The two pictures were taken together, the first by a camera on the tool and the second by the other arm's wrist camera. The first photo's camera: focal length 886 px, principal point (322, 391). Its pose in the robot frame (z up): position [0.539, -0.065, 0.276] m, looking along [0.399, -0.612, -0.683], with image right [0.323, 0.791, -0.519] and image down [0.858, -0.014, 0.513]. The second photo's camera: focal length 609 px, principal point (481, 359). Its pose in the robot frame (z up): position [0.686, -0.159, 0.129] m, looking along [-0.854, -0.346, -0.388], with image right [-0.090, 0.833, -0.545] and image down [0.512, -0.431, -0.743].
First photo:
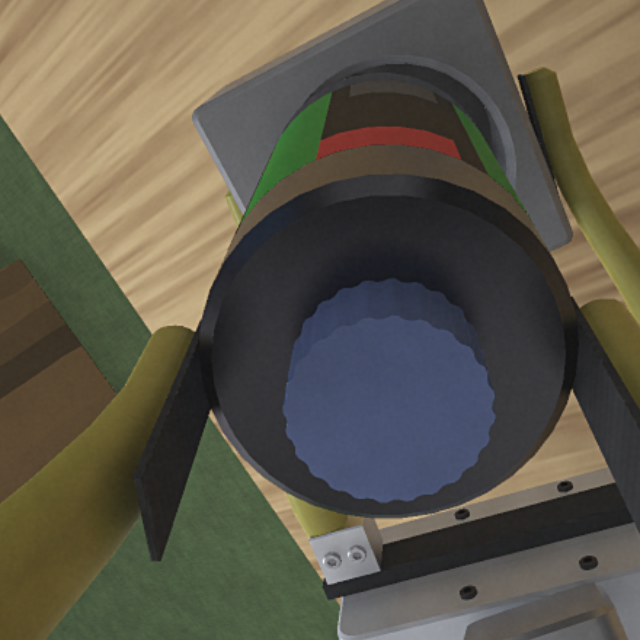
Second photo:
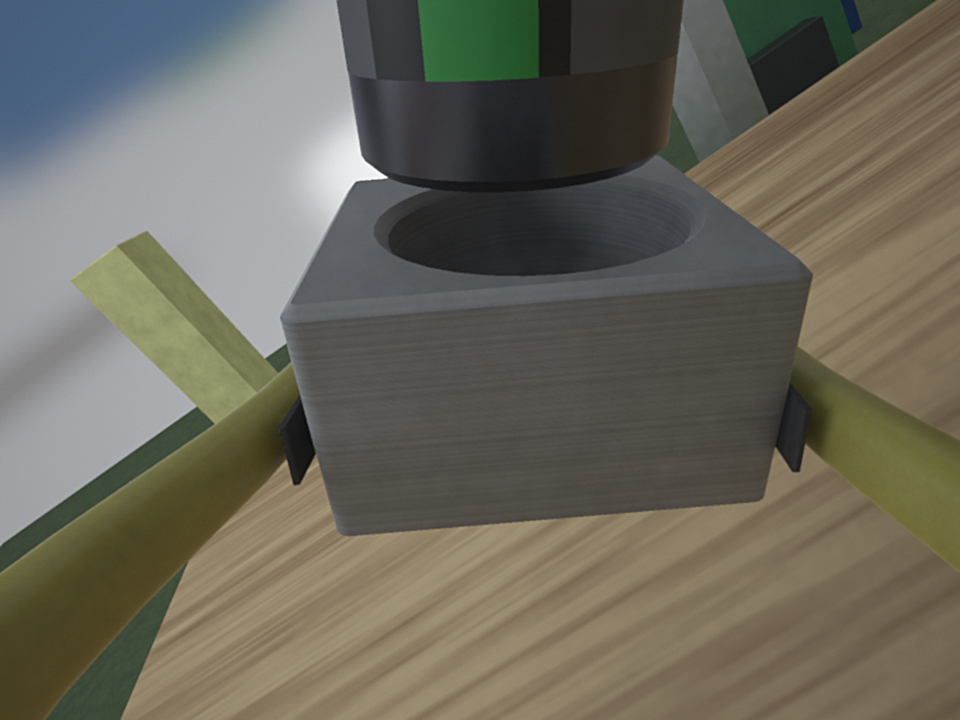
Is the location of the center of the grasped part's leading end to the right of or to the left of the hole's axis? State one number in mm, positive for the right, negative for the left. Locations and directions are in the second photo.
-3.4
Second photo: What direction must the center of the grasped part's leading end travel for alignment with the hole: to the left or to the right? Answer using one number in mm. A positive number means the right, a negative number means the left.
3.4
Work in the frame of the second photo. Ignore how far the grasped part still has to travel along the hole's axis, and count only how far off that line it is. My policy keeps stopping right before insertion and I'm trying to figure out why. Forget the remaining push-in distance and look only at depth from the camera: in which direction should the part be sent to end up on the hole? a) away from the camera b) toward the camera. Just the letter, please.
b
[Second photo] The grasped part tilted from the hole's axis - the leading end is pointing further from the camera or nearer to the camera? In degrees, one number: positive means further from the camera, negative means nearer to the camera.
1
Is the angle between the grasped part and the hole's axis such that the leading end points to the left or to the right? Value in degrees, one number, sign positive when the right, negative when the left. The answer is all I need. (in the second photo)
-1
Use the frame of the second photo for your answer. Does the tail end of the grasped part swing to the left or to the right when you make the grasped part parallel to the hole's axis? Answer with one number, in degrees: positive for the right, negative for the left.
-1
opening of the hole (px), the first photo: (396, 180)
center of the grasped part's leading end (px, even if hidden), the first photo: (379, 187)
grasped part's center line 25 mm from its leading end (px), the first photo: (380, 219)
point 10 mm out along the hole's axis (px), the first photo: (396, 190)
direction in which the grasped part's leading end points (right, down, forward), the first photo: [0.05, -0.45, 0.89]
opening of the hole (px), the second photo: (535, 212)
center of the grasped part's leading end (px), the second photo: (512, 151)
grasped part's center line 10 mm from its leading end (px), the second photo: (510, 85)
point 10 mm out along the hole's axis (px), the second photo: (533, 151)
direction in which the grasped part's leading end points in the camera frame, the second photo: [0.06, 0.85, 0.52]
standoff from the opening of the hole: 9.7 mm
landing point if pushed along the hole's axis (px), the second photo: (515, 209)
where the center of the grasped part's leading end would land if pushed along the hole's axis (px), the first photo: (379, 178)
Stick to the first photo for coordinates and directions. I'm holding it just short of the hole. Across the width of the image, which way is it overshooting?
To the left.
